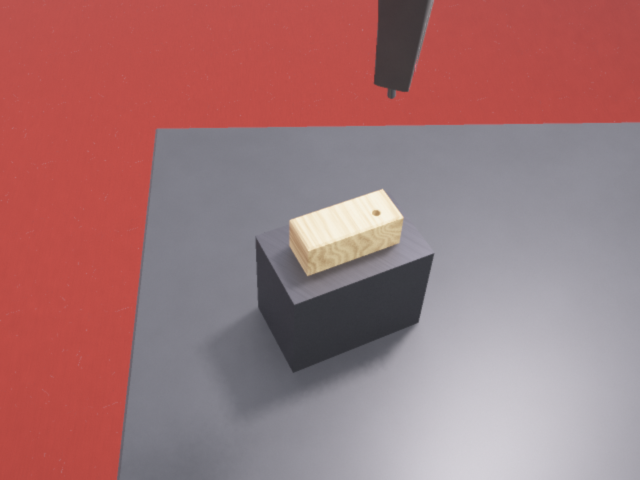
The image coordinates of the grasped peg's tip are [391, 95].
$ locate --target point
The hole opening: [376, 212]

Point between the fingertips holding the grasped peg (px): [394, 78]
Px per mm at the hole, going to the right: 1.7
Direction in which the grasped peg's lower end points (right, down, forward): [0.06, 0.38, 0.92]
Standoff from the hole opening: 88.0 mm
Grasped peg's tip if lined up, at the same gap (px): [391, 95]
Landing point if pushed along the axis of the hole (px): [376, 212]
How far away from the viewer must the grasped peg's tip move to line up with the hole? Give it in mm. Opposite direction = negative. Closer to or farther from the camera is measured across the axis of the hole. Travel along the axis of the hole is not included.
-0.2
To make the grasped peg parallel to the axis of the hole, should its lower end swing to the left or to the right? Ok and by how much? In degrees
Can't tell exactly from this view: probably between 21.0 degrees left and 7.0 degrees right. I'd look again from closer, or from another side.
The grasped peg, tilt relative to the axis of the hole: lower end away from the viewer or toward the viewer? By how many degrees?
Hard to tell from this view: probably between 2.0 degrees toward and 37.0 degrees away. A closer look or another angle would help.
